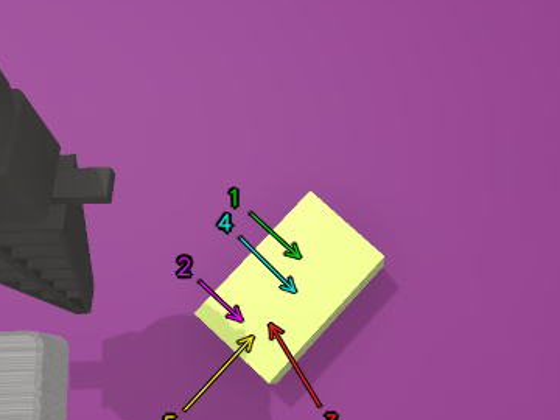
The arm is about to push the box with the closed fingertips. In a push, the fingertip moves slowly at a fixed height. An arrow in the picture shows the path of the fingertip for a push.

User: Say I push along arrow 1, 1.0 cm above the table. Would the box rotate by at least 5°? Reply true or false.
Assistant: true
